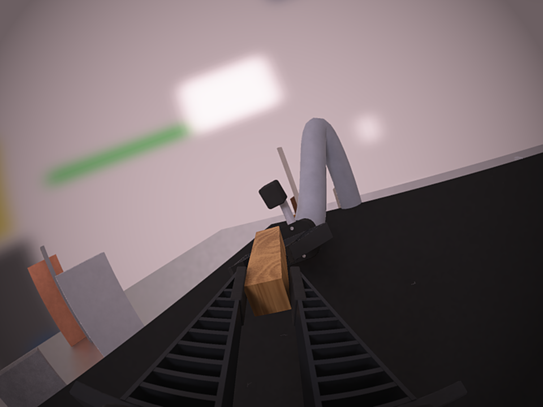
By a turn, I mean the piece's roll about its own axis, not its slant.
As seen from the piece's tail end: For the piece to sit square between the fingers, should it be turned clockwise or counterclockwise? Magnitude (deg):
16° clockwise

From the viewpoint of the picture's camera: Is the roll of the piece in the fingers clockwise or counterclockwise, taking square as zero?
counterclockwise

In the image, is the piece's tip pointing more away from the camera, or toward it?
away

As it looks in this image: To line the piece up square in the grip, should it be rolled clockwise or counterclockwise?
clockwise
